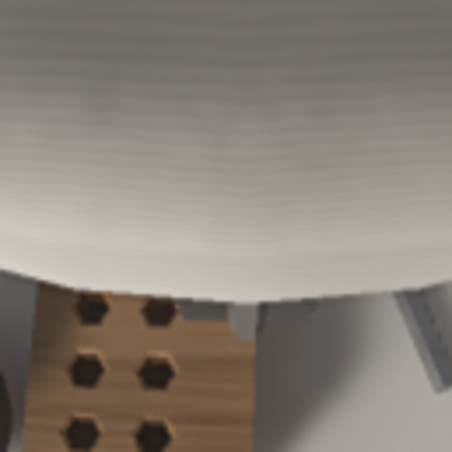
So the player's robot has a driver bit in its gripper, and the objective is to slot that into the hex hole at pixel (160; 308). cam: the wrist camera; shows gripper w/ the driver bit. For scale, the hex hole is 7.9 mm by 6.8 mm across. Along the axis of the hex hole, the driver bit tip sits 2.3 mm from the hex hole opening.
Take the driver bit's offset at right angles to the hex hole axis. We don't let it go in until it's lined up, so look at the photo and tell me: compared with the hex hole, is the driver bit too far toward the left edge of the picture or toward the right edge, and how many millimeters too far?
Toward the right edge, 17.4 mm
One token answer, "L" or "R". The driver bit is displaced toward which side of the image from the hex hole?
R
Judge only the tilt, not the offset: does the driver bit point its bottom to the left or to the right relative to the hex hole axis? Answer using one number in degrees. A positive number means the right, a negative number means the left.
1.4
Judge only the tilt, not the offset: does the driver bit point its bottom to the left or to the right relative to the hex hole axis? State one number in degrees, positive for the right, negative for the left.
1.4
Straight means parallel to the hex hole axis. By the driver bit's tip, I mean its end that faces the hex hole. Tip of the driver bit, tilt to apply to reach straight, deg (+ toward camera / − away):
6.2°
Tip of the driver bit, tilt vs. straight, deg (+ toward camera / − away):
-6.2°
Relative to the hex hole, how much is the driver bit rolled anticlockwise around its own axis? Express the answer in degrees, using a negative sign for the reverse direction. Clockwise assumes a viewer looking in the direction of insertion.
1.8
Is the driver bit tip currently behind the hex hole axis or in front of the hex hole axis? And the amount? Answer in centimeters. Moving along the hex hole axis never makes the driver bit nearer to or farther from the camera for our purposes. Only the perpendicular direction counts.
In front, 0.79 cm
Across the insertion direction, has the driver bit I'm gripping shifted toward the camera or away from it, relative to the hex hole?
It has shifted toward the camera.
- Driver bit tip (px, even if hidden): (247, 326)
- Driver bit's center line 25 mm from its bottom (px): (246, 305)
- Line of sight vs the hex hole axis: 16.8°
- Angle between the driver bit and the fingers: 6.3°
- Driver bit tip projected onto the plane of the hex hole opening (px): (247, 328)
